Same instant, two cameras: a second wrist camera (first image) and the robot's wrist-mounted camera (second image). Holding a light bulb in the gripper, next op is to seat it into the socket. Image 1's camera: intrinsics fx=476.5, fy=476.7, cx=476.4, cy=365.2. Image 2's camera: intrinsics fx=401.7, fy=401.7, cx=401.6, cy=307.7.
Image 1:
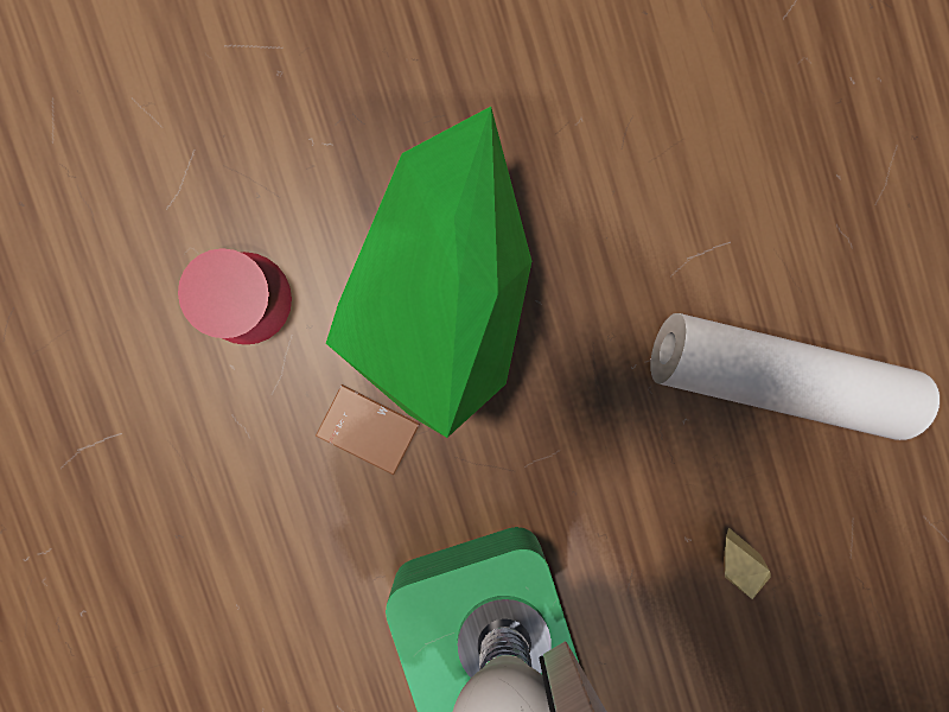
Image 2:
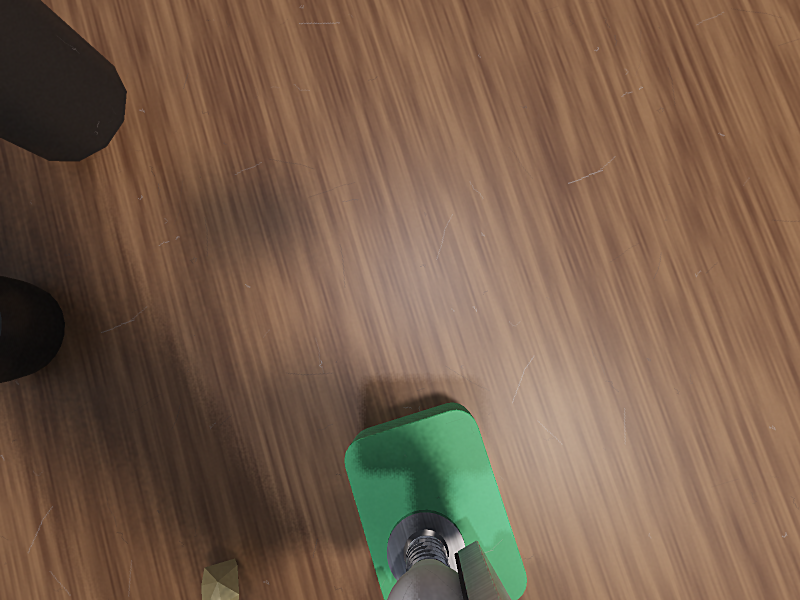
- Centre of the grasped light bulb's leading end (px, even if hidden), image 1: (504, 650)
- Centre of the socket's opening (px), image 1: (504, 645)
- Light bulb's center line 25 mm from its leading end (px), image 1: (507, 702)
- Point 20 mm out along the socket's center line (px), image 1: (509, 686)
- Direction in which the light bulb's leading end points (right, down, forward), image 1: [0.02, 0.01, 1.00]
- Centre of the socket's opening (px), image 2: (426, 553)
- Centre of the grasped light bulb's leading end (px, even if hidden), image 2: (426, 555)
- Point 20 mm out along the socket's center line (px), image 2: (426, 582)
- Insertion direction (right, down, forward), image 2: [0.05, 0.08, 1.00]
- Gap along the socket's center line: 2.3 mm
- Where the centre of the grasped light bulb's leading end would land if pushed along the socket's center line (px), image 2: (426, 552)
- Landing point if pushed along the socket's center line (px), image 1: (504, 646)

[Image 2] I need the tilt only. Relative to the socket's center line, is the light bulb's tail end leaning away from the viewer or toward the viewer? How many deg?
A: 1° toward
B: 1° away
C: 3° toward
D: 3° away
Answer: D

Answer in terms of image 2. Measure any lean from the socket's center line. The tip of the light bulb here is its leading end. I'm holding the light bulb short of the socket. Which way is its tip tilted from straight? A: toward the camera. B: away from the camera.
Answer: A
